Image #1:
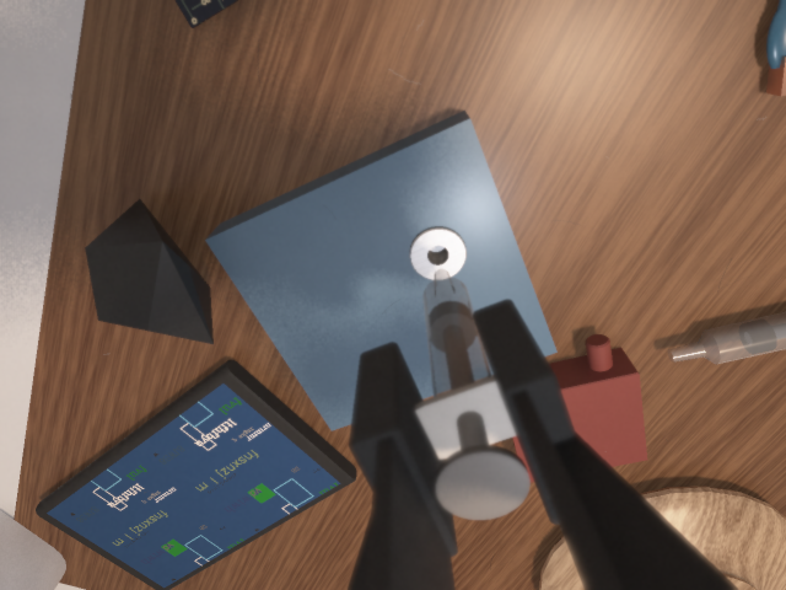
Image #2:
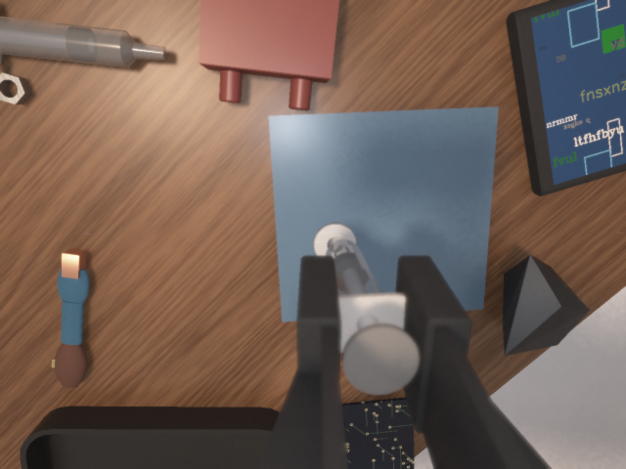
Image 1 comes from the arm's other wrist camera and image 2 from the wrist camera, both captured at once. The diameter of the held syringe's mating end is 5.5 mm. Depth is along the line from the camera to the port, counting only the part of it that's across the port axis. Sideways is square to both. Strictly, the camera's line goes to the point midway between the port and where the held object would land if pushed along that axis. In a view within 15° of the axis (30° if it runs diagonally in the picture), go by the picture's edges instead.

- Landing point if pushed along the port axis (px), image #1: [439, 263]
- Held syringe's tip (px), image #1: [441, 275]
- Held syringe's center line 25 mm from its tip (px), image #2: [347, 268]
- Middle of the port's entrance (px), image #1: [438, 255]
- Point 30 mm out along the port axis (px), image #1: [445, 304]
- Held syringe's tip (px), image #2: [339, 245]
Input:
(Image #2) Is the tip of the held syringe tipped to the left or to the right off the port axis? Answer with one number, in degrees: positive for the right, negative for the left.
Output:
1
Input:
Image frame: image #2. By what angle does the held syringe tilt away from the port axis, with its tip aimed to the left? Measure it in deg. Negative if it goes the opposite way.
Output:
-1
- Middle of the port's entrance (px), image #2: [335, 244]
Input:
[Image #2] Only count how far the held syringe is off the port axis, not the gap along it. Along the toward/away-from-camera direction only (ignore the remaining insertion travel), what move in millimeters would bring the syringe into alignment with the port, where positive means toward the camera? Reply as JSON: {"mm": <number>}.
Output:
{"mm": -2.1}
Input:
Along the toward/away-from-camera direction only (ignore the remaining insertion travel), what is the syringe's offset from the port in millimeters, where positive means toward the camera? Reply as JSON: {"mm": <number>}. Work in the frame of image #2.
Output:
{"mm": 2.1}
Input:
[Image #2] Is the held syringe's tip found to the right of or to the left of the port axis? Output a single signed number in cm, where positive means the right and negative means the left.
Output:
0.13
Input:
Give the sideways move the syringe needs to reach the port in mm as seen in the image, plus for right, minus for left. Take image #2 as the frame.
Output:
-1.3 mm
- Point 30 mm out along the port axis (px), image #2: [345, 271]
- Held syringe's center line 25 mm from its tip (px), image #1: [450, 320]
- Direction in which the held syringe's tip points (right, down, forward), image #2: [-0.04, -0.26, 0.96]
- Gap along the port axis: 0.88 cm
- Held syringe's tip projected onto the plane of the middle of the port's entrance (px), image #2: [336, 238]
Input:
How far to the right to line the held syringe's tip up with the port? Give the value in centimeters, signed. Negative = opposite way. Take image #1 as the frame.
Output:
-0.01
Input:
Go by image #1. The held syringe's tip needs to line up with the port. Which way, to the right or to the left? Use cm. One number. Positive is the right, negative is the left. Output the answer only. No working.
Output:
-0.01
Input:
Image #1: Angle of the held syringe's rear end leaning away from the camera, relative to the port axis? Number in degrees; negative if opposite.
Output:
0
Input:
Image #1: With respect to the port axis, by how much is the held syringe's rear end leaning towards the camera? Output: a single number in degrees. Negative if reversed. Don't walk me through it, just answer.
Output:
0
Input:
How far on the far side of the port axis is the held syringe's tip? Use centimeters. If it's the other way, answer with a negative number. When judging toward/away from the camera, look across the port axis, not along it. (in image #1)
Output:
0.25
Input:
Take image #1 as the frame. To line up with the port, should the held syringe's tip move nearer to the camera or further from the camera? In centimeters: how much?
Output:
0.25 cm nearer
